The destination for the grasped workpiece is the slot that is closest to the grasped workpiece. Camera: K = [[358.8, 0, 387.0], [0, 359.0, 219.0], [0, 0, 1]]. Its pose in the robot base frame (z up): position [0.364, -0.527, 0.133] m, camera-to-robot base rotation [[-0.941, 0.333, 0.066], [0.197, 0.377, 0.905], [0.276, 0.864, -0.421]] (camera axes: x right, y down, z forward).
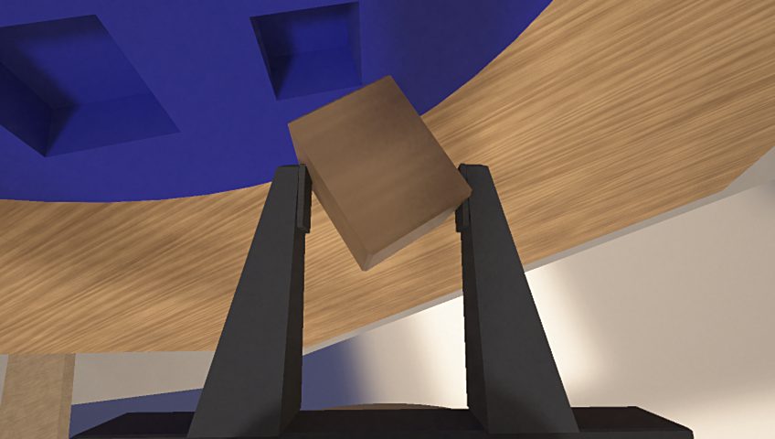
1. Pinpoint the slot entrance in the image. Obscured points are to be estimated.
(313, 55)
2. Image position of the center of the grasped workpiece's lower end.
(339, 126)
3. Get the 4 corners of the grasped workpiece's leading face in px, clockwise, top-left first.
(289, 121), (385, 76), (376, 130), (302, 168)
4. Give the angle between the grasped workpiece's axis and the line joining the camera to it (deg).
64
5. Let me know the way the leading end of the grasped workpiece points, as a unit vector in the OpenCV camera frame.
[-0.54, -0.83, 0.17]
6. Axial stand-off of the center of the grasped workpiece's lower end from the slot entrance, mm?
29.7 mm
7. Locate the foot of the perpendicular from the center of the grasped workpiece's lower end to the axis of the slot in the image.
(333, 125)
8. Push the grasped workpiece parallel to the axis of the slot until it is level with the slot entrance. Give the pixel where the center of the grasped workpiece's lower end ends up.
(319, 57)
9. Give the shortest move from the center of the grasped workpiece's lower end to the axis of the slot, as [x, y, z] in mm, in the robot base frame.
[1.5, -1.4, 0.0]
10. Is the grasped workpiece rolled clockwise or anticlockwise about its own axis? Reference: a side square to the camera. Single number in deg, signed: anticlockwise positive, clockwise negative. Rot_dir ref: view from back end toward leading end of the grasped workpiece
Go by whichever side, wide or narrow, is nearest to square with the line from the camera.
-16
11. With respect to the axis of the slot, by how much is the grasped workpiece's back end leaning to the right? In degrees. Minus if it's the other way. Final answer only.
16
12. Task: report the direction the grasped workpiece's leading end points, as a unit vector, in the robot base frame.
[0.24, -0.26, -0.93]
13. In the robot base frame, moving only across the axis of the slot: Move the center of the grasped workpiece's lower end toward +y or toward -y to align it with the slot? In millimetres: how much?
1.4 mm -y
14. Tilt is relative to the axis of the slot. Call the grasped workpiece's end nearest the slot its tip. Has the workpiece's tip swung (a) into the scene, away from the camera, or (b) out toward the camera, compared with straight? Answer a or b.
b
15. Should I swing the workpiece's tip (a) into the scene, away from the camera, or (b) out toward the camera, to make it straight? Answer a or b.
a
